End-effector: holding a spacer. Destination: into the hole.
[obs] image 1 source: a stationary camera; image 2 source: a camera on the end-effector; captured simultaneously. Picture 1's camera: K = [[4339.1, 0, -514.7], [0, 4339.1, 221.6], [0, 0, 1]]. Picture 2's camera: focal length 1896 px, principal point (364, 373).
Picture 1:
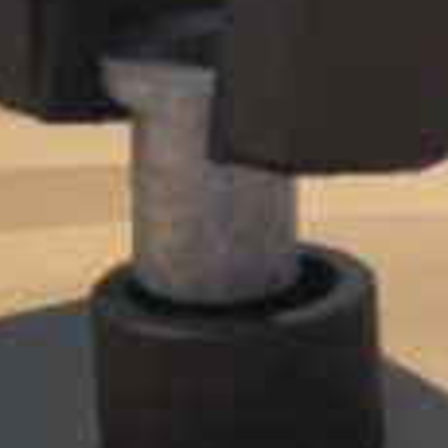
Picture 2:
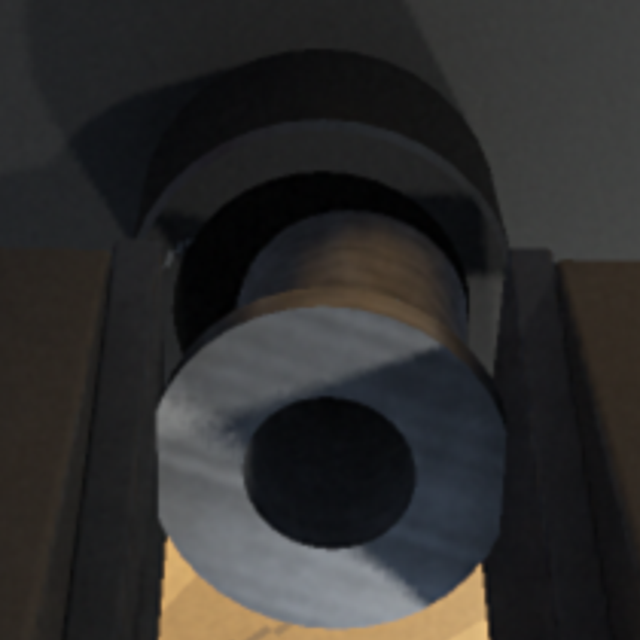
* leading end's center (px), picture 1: (215, 269)
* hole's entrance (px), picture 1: (231, 283)
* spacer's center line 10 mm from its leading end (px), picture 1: (214, 137)
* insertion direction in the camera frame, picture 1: [0.11, 0.94, 0.31]
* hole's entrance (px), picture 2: (321, 311)
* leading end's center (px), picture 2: (352, 318)
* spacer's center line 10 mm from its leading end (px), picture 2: (339, 407)
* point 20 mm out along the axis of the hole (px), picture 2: (326, 511)
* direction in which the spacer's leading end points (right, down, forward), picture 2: [0.06, -0.43, 0.90]
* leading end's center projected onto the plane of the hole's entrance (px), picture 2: (352, 313)
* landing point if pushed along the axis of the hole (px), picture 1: (216, 278)
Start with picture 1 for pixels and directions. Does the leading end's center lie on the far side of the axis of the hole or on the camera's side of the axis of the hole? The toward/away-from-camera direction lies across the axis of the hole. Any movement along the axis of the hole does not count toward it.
far side
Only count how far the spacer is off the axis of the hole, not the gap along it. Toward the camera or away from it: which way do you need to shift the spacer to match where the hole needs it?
Toward
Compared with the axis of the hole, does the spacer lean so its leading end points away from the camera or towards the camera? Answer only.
away
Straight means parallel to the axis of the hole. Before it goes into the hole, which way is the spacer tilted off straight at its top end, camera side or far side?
Camera side
